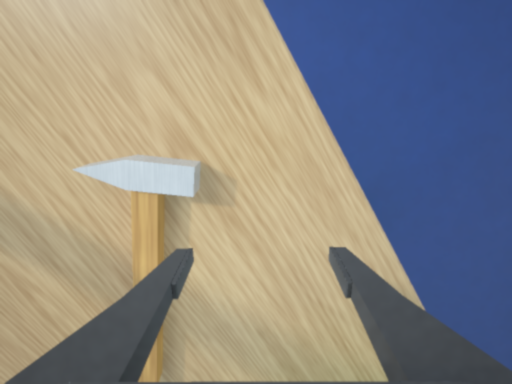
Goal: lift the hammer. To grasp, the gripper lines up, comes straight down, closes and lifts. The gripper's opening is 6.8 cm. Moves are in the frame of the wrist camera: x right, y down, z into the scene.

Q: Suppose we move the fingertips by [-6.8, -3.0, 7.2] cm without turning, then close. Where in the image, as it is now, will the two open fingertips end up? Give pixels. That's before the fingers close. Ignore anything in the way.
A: [125, 193] and [214, 192]

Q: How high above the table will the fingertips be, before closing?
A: 1.4 cm

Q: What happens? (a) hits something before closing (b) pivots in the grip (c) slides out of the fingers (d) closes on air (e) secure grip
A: e

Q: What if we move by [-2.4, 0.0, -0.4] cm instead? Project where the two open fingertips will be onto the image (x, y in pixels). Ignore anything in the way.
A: [144, 255] and [282, 254]

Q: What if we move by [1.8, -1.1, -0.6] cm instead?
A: [227, 235] and [368, 233]

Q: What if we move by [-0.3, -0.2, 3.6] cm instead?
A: [201, 238] and [309, 237]

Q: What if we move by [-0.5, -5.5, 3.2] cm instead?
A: [197, 154] and [307, 152]

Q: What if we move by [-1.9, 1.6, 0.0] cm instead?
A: [156, 285] and [291, 284]

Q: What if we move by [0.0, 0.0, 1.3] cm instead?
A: [198, 249] and [322, 248]

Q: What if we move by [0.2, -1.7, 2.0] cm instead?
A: [204, 218] and [322, 216]
